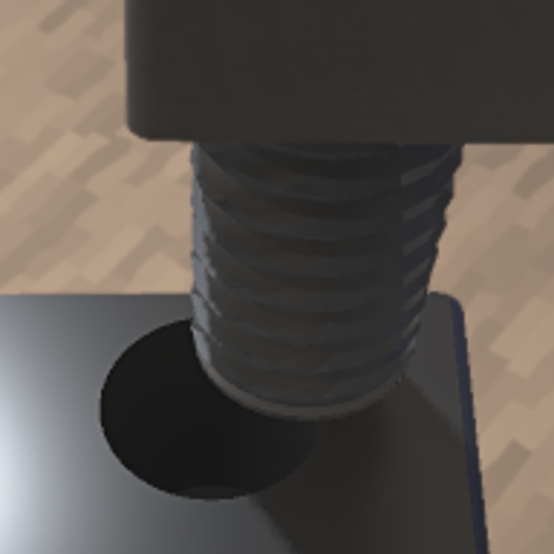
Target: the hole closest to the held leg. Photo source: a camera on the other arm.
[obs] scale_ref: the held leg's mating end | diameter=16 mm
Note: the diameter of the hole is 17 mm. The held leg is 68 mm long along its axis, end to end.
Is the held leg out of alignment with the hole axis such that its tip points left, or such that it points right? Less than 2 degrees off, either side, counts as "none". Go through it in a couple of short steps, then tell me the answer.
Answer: Tip at [302, 342]
20 mm back along its center line: [334, 67]
If it were straight, that would be at [329, 84]
The difference has a component of 5.4 px right
At about 18.5 px/mm, that's 5.4 / 18.5 = 0.3 mm
Its back end leans asin(0.3 / 20) = 1° that way, so its tip points left
So: none
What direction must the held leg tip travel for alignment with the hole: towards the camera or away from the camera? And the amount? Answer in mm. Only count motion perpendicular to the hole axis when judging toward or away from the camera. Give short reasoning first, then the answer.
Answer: Tip at [302, 342], hole at [212, 404]
Gap along the axis ≈ 5.2 mm
Pushed straight in, it lands at [297, 389]
Its miss has a component of 17.8 px away from the camera
Scale that way ≈ 10.76 px/mm
Offset = 17.8 / 10.76 = 1.7 mm
So: Towards, 1.7 mm
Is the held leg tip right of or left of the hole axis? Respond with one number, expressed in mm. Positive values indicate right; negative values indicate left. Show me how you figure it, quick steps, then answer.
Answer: Tip at [302, 342], hole at [212, 404]
Gap along the axis ≈ 5.2 mm
Pushed straight in, it lands at [297, 389]
Its miss has a component of 84.6 px right
Scale that way ≈ 13.29 px/mm
Offset = 84.6 / 13.29 = 6.4 mm
So: 6.4
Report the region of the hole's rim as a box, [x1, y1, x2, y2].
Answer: [99, 316, 324, 499]
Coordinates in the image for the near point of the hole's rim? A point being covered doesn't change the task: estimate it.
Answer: [205, 500]
